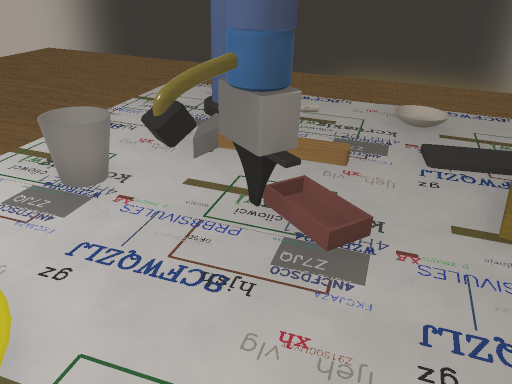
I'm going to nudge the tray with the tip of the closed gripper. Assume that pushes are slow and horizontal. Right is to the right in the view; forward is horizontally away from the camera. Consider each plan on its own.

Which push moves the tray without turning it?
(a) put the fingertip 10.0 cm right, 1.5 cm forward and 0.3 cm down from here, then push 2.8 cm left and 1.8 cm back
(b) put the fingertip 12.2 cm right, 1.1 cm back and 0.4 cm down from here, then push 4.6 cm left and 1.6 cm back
(a)

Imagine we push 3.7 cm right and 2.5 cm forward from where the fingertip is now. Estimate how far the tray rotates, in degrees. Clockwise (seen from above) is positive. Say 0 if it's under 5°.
20

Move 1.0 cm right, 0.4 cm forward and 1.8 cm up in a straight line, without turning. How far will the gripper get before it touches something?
All the way

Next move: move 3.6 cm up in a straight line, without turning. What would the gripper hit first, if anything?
Nothing

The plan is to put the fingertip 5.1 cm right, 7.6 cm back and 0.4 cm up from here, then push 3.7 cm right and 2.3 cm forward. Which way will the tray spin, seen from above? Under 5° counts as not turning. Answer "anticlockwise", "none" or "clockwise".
anticlockwise

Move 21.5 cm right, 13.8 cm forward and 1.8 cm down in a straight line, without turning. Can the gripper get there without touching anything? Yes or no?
No

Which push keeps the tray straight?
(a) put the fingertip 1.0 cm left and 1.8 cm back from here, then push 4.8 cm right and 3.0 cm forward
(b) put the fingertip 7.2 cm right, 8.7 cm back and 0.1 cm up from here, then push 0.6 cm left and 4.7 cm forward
(b)

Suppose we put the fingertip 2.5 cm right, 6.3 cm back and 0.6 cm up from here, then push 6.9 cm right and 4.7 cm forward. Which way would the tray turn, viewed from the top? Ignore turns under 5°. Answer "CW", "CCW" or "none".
CCW

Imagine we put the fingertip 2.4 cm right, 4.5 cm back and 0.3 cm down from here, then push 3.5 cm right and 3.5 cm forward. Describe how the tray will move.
It slides along with almost no turn.

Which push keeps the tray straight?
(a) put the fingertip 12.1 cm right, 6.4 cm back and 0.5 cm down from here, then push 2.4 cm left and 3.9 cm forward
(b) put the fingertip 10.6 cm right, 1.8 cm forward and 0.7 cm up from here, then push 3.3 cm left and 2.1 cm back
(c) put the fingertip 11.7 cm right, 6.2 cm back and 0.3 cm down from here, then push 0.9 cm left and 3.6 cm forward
(b)

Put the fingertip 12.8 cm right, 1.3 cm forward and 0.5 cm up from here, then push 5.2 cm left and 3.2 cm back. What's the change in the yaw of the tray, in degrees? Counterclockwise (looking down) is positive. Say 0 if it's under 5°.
-12

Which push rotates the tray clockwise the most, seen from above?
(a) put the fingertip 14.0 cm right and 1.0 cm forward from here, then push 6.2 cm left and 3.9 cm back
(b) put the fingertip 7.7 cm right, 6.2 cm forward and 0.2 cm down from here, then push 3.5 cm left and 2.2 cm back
(a)
